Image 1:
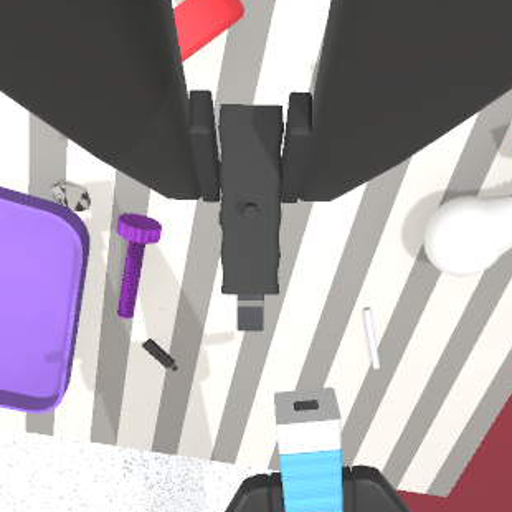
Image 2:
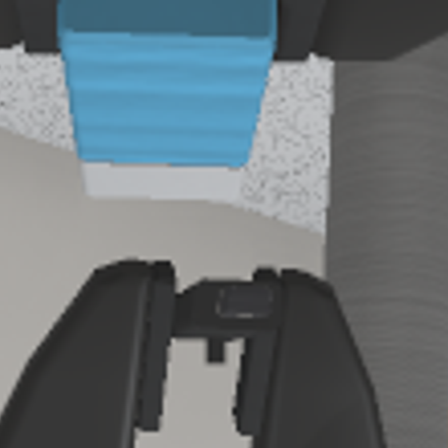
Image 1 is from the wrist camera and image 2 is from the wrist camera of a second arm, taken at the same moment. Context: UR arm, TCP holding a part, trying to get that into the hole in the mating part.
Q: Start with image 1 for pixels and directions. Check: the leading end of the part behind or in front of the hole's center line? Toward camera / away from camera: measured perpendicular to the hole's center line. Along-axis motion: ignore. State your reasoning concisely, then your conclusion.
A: Image 1: tip at (250, 328), hole at (306, 405)
Image 2: tip at (250, 300), hole at (163, 132)
Let g be the gap along the axis, d the offset away from image 1's camera, and s the offset to the right in image 1
s ≈ -7.5 mm
In image 1 it looks 11.3 mm out along the axis: 0.8 g + 0.6 d + 0.03 s = 11.3
In image 2 it looks 13.1 mm out along the axis: 0.36 g - 0.93 d = 13.1
Solving: g = 19.4 mm, d = -6.6 mm
Answer: in front
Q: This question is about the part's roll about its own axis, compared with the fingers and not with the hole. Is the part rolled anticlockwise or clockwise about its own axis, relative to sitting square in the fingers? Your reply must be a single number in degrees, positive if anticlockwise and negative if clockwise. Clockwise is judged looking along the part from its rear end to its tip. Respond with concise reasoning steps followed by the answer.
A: Across its tip, its midline runs from (236, 328) to (263, 328)
Square in the fingers, that would run from (236, 328) to (263, 328)
So it's rolled about 0°
Answer: 0
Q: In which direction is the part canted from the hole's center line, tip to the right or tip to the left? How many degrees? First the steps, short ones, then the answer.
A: Tip at (250, 328)
20 mm back along its center line: (250, 178)
If it were straight, that would be at (232, 183)
The difference has a component of 18.3 px to the right
At about 8.1 px/mm, that's 18.3 / 8.1 = 2.3 mm
Its rear end leans asin(2.3 / 20) = 7° that way, so its tip points to the left
Answer: 7° left
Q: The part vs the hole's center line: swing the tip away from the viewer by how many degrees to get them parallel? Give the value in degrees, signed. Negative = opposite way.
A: 9
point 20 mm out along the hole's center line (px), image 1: (299, 299)
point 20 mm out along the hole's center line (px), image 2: (160, 221)
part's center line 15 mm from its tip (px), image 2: (220, 312)
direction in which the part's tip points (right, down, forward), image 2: [0.12, 0.04, -0.99]
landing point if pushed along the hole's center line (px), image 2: (273, 231)
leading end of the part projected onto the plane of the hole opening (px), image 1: (263, 434)
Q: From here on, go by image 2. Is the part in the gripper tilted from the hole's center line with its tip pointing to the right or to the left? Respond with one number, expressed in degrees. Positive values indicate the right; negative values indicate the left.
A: 8
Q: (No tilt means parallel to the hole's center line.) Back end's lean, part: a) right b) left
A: b
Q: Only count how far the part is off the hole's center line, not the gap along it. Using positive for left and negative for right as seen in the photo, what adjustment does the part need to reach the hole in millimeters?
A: +8.3 mm
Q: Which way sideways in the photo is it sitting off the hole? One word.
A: right
